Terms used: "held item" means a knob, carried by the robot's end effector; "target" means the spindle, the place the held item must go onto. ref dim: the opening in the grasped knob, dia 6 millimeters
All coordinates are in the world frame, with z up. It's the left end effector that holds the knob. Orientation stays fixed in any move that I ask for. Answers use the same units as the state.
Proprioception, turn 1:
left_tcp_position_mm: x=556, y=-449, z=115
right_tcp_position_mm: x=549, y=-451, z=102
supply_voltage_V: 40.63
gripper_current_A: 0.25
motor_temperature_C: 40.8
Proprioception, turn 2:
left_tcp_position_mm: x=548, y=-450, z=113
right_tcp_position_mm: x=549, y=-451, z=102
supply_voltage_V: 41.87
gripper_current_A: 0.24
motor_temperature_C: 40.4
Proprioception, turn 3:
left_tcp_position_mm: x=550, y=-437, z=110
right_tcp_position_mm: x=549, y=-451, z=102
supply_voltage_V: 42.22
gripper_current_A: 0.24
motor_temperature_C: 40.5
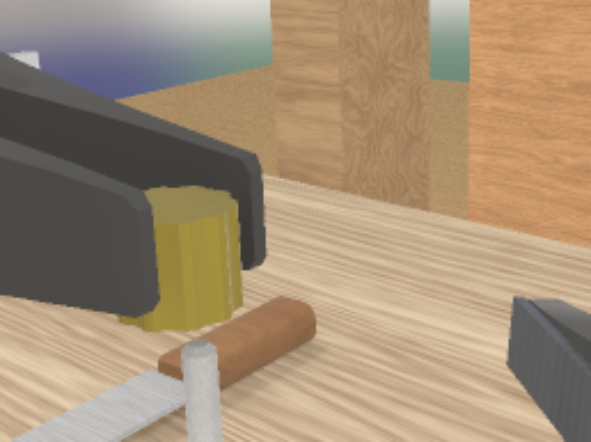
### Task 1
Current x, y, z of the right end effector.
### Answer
x=549, y=-451, z=102
